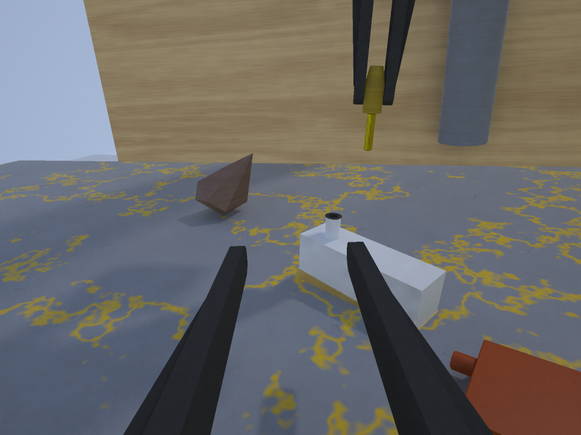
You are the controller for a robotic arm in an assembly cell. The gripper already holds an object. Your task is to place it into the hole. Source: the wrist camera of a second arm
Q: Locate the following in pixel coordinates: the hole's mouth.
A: (333, 216)

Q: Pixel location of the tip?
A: (367, 150)

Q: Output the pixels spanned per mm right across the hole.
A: 2.1

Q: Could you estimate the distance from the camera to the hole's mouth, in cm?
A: 17.2 cm

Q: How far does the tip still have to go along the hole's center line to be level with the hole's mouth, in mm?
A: 28 mm

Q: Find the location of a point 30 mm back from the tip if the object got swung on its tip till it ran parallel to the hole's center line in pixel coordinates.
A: (374, 85)

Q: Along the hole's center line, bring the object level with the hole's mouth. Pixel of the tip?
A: (362, 203)

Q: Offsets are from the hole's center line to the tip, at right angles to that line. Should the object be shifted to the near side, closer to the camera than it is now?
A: Yes

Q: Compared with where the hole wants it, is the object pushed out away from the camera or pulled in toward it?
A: Pushed out

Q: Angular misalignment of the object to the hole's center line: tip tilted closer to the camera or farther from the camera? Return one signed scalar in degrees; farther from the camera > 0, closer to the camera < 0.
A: 0

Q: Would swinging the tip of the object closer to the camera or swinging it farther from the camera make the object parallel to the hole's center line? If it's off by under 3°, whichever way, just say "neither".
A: neither
